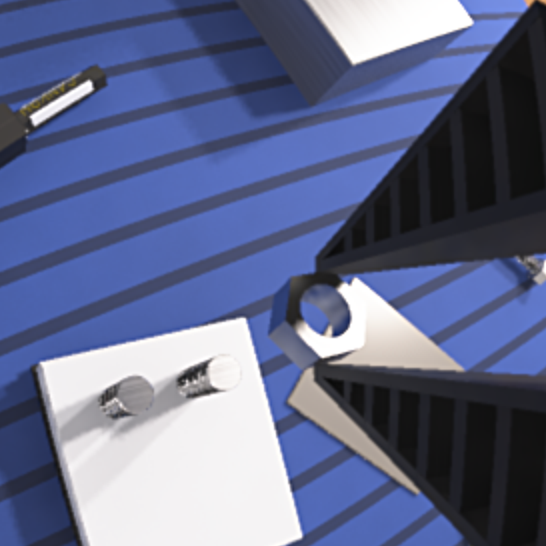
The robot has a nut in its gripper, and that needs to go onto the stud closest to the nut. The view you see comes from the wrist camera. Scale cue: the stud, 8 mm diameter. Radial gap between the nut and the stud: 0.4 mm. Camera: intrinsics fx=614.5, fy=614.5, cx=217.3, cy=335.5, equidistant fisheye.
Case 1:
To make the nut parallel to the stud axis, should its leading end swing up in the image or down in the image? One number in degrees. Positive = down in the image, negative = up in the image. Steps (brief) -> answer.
Leading end at [307, 327]
10 mm back along its center line: [337, 302]
If it were straight, that would be at [339, 315]
The difference has a component of 12.5 px up in the image
At about 6.97 px/mm, that's 12.5 / 6.97 = 1.8 mm
Its back end leans asin(1.8 / 10) = 10° that way, so its leading end points down in the image
Final answer: -10
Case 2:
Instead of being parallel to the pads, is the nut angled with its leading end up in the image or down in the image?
down
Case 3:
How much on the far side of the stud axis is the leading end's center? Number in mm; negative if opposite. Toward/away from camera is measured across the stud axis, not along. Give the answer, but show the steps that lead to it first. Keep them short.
Leading end at [307, 327], stud at [225, 372]
Gap along the axis ≈ 35.5 mm
Pushed straight on, it lands at [227, 358]
Its miss has a component of 6.7 px away from the camera
Scale that way ≈ 4.43 px/mm
Offset = 6.7 / 4.43 = 1.5 mm
Final answer: 1.5
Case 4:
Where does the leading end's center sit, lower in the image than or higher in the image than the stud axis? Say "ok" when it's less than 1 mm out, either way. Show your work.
Leading end at [307, 327], stud at [225, 372]
Gap along the axis ≈ 35.5 mm
Pushed straight on, it lands at [227, 358]
Its miss has a component of 12.3 px up in the image
Scale that way ≈ 4.78 px/mm
Offset = 12.3 / 4.78 = 2.6 mm
Final answer: higher
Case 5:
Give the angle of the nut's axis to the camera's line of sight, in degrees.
34 deg
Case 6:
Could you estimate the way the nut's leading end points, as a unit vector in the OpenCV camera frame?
[-0.31, 0.35, 0.88]
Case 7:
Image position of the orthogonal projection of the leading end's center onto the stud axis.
[304, 346]
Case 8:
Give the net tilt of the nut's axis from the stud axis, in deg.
11 deg
